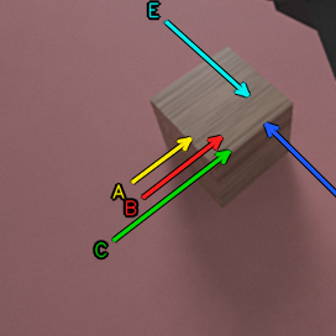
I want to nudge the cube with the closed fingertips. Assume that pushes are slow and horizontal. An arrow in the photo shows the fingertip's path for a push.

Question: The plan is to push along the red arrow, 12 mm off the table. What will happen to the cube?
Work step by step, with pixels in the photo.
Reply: The push goes from (143, 197) to (220, 138).
In the photo, it goes mostly right.
The center of mass is at (224, 127). Projected to the push's height, it's at (225, 133).
The push's line passes through the center of mass.
Pushing right, through the center of mass, slides it with almost no turn.
Answer: It slides along with almost no turn.
